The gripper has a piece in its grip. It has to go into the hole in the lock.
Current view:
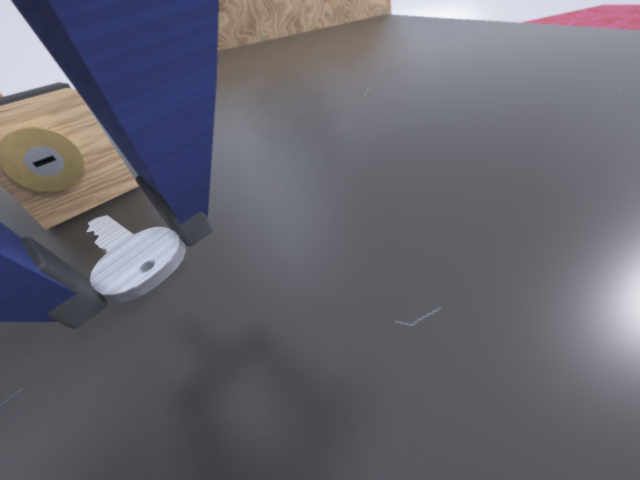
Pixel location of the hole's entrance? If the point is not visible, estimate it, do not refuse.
[44, 161]

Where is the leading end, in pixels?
[93, 223]

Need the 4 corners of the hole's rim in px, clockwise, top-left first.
[31, 162], [52, 155], [56, 160], [36, 167]

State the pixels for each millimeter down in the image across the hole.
2.2

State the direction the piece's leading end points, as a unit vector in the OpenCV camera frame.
[-0.77, -0.31, 0.56]

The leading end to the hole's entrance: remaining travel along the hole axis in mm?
Hard to tell when looking along the axis: probably 75 to 96 mm. A look from the side would help.

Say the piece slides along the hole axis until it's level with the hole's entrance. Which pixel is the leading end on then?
[55, 168]

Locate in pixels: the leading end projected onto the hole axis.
[77, 214]

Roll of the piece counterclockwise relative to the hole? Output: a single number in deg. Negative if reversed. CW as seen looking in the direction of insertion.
4

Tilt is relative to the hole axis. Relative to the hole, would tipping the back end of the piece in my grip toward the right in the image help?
No

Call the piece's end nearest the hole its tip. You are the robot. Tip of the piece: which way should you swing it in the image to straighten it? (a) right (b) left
a

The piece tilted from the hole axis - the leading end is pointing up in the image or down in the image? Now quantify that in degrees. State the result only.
1 deg down

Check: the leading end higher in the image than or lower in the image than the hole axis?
Lower

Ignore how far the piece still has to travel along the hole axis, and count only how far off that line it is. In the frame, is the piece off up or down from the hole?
down

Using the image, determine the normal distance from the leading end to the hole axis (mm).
5.0
